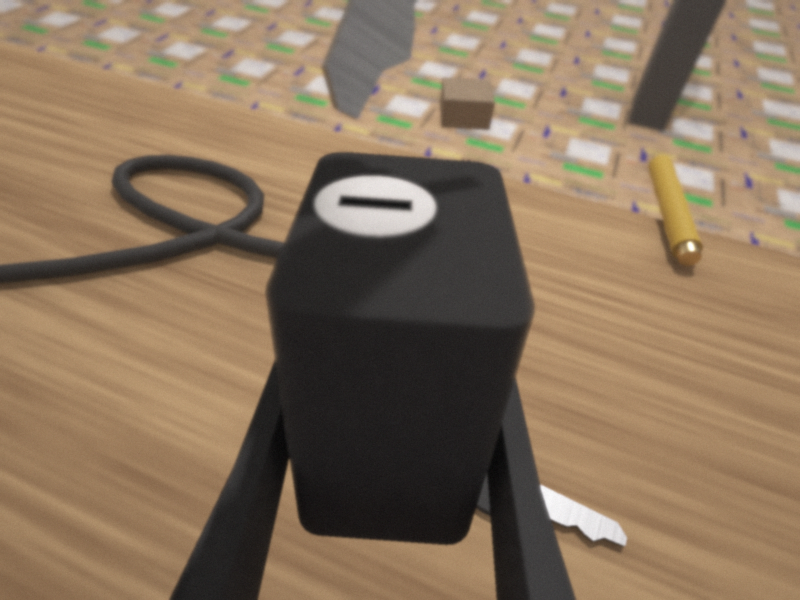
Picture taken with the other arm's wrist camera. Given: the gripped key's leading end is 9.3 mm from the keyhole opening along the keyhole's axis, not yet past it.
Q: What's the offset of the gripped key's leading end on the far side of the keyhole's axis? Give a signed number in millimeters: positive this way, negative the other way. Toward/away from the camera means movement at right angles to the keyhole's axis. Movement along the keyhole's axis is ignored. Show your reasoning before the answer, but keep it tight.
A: Tip at (345, 113), keyhole at (375, 203)
Gap along the axis ≈ 9.3 mm
Pushed straight in, it lands at (346, 193)
Its miss has a component of 9.6 px to the far side
Scale that way ≈ 4.12 px/mm
Offset = 9.6 / 4.12 = 2.3 mm
Final answer: +2.3
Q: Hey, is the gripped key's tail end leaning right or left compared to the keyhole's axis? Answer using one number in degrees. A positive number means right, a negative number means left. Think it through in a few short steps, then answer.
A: Tip at (345, 113)
10 mm back along its center line: (384, 20)
If it were straight, that would be at (343, 6)
The difference has a component of 41.0 px right
At about 10.23 px/mm, that's 41.0 / 10.23 = 4.0 mm
Its tail end leans asin(4.0 / 10) = 24° that way, so its tip points left
Final answer: +24
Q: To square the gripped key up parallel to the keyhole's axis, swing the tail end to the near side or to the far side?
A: Near side
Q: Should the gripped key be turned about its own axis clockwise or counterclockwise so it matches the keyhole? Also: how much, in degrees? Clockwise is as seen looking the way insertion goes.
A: 23° clockwise
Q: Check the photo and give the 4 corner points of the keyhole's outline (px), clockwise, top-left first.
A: (340, 195), (412, 200), (412, 211), (337, 206)
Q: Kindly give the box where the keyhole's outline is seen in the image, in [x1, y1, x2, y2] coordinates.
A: [337, 195, 412, 211]
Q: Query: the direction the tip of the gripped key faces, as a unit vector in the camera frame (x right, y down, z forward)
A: [-0.42, 0.89, 0.18]
